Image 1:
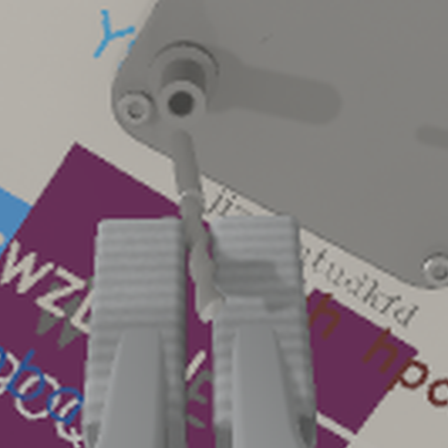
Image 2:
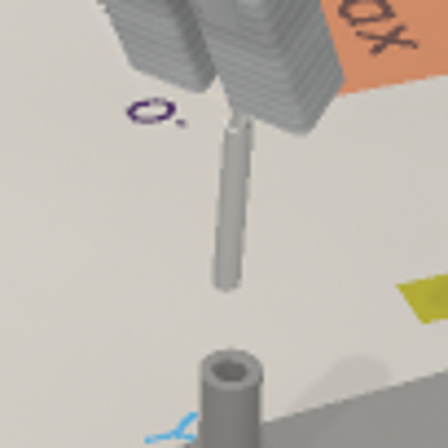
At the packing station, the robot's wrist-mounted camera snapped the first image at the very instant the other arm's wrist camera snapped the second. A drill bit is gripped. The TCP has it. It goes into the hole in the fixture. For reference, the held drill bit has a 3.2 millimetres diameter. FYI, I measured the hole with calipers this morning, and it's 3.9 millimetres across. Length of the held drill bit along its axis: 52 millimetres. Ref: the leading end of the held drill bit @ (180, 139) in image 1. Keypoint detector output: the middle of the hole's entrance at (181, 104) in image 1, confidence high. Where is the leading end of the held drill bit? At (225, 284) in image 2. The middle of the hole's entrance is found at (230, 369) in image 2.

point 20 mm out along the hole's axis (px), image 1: (178, 145)
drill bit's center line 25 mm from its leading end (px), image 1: (193, 207)
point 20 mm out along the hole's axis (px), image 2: (233, 230)
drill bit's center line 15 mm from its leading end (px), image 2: (234, 182)
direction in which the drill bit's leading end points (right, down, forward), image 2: [-0.07, 0.79, 0.61]
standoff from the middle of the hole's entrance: 13.4 mm
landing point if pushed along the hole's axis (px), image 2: (224, 375)
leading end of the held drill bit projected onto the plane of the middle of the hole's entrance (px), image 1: (182, 112)
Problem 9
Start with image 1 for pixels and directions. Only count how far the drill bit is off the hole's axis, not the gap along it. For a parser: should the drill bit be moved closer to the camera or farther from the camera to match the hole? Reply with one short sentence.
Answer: It should be moved closer to the camera.
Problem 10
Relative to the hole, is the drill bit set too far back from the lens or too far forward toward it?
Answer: Too far back from the lens, 1.3 mm.
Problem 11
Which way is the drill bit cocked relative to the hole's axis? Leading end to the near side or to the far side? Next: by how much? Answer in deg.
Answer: 1° to the near side
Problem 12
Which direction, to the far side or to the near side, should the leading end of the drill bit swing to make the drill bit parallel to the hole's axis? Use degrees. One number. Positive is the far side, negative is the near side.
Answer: +1
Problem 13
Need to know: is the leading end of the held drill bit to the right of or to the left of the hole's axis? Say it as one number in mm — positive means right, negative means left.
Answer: +0.2
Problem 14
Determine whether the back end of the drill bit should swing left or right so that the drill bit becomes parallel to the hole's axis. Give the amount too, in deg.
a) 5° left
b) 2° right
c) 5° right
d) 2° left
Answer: a
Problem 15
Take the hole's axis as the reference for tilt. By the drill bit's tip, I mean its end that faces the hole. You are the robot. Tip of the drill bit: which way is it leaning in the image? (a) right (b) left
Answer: b
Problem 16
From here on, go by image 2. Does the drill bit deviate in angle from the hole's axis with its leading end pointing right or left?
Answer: left
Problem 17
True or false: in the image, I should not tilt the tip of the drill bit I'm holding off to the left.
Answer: True
